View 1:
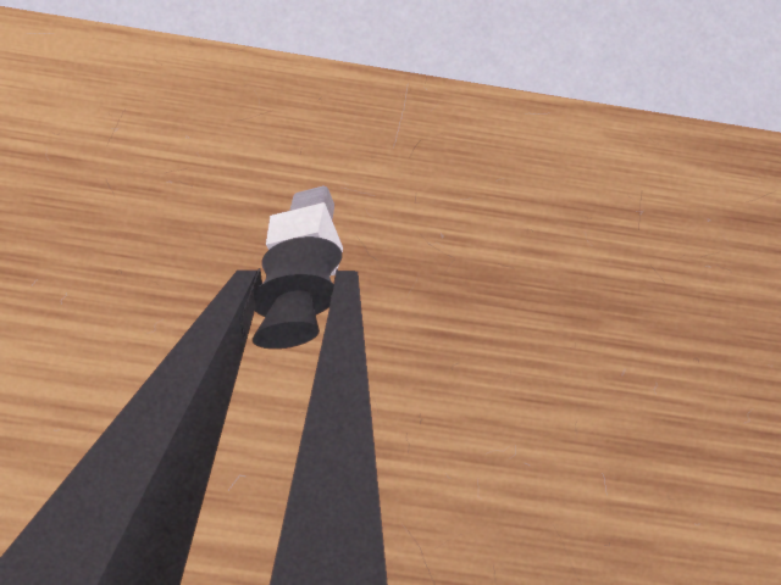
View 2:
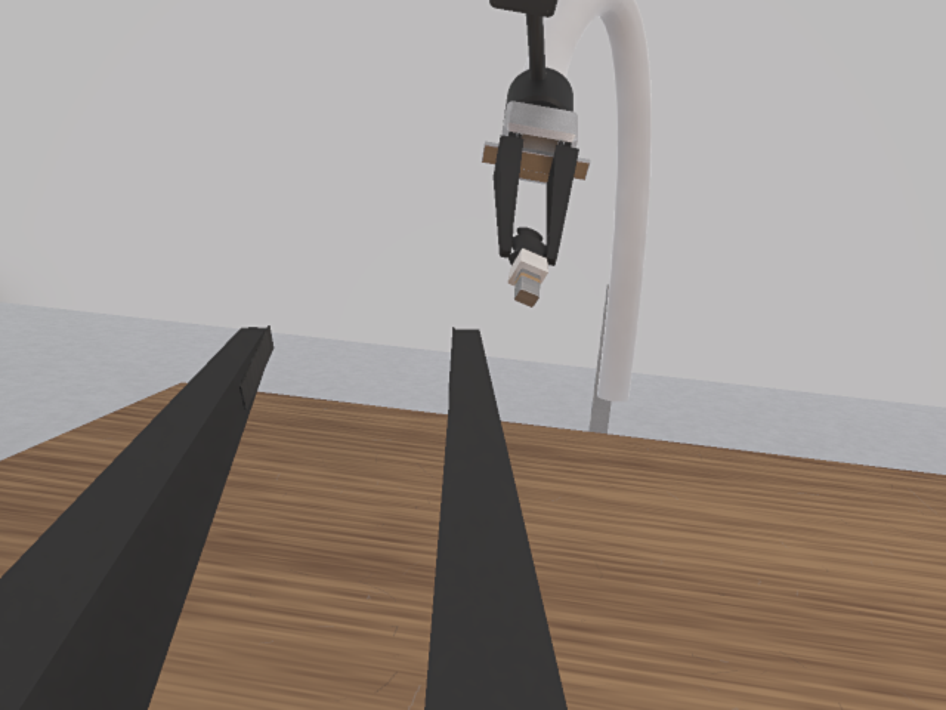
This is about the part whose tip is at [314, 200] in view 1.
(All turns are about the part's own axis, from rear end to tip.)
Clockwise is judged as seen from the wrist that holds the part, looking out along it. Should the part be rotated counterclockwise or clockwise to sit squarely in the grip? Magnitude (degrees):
clockwise, 16°
